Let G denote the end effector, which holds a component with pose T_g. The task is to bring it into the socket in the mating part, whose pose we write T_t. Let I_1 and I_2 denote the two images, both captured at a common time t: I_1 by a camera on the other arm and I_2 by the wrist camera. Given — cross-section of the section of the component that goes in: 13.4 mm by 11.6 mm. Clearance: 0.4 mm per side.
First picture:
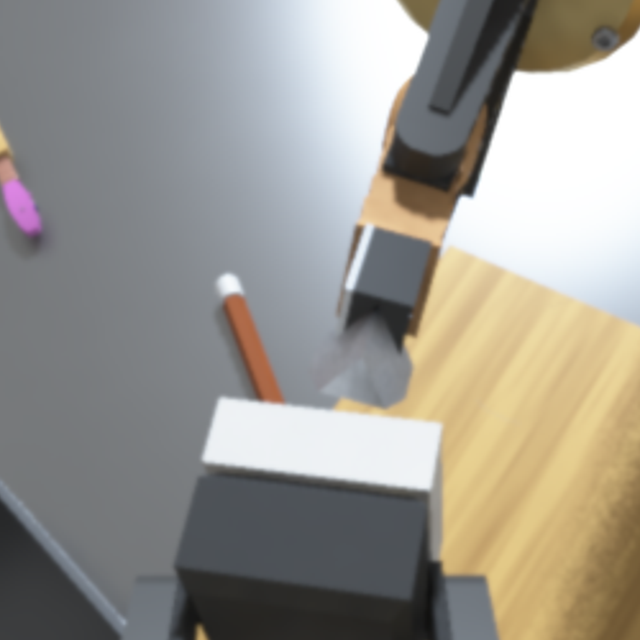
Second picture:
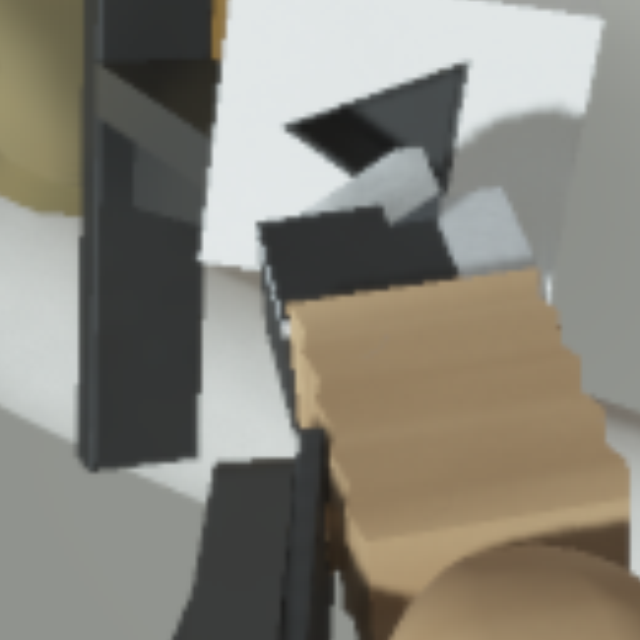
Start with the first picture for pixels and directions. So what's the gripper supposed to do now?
Tilt the component's tail end 3 deg left and 12 deg to the near side, pivoting on its tip. Turn it 11 deg clockwise, as seen from its tail end. Shift the component 2.0 mm to the far side. Then guide it straight in.
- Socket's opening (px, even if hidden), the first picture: (338, 472)
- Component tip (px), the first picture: (355, 386)
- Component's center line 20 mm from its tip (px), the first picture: (385, 288)
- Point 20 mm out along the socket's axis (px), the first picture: (367, 343)
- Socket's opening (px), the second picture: (396, 143)
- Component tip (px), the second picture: (364, 206)
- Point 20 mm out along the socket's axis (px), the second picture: (387, 262)
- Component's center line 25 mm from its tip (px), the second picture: (430, 391)
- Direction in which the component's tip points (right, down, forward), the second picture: [-0.24, -0.51, 0.83]
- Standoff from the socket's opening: 11.7 mm
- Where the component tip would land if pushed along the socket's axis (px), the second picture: (371, 140)
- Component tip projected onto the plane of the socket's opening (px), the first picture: (338, 464)
